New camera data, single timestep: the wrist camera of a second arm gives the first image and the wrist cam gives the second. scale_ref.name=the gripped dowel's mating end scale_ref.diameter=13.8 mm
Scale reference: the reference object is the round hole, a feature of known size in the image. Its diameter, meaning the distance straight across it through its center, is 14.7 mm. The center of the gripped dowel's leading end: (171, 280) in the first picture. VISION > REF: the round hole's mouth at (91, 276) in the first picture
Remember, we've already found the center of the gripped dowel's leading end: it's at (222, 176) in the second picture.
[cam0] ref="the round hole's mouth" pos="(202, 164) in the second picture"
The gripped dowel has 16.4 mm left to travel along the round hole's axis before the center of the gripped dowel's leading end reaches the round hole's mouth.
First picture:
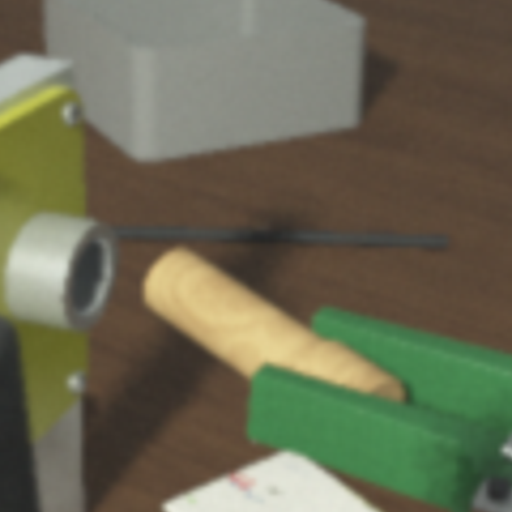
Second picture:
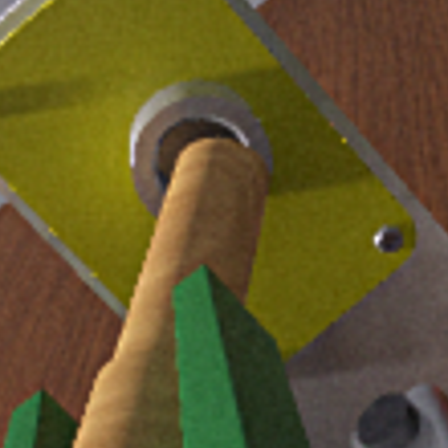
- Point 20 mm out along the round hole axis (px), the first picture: (181, 294)
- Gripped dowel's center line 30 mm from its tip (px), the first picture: (270, 347)
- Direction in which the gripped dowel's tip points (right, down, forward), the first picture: [-0.75, -0.35, 0.56]
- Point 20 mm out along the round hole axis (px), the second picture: (213, 202)
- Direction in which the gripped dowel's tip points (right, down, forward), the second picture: [0.17, -0.53, 0.83]
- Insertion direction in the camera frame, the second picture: [-0.08, -0.19, 0.98]
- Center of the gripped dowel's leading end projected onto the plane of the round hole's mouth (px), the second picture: (212, 148)
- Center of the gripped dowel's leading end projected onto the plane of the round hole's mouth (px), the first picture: (99, 266)
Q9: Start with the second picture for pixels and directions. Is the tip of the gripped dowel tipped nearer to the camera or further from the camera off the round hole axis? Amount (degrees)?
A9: Nearer, 16°
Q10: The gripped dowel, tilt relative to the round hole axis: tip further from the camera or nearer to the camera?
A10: Nearer
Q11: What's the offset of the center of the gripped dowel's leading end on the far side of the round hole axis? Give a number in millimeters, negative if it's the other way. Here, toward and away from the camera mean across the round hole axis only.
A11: -2
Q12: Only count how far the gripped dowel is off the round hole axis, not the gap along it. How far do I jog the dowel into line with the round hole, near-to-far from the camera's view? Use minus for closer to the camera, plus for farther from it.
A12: +2 mm
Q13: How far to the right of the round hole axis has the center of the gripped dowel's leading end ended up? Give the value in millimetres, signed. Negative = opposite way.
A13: 2
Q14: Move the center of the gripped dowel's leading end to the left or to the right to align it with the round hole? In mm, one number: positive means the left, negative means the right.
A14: 2
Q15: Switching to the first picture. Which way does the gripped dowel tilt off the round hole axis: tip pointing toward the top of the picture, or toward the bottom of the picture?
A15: Up
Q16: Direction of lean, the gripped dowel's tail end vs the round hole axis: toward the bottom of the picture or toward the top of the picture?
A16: Down
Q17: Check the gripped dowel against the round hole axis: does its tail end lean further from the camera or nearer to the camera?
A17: Nearer
